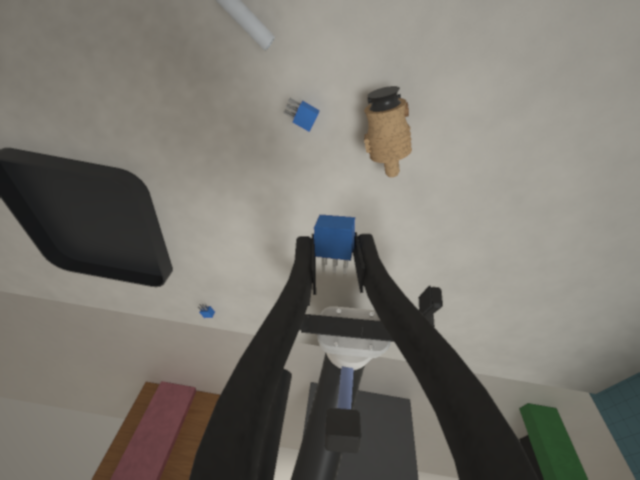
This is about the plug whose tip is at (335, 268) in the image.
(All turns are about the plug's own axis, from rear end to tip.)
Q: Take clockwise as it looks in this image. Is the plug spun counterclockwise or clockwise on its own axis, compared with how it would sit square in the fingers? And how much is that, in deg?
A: 13.5° clockwise
